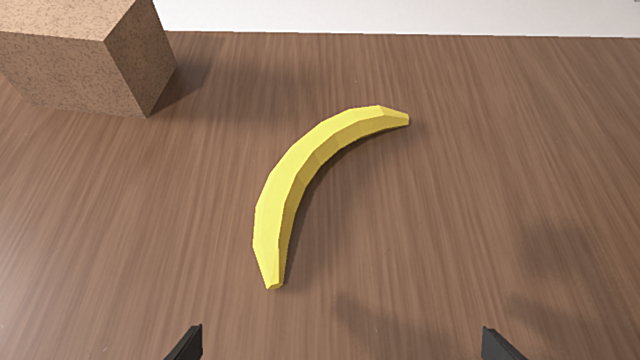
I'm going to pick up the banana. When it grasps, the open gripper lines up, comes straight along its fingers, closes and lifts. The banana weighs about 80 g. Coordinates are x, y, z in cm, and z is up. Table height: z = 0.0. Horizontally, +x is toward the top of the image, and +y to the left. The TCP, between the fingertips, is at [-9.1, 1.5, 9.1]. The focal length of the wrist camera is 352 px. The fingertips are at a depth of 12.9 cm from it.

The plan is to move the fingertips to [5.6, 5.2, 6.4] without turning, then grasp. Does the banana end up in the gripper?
No.

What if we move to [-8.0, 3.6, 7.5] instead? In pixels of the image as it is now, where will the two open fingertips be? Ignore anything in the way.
[169, 315] and [411, 317]

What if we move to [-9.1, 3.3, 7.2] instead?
[172, 347] and [421, 349]

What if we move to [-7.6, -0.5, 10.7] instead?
[256, 282] and [544, 285]
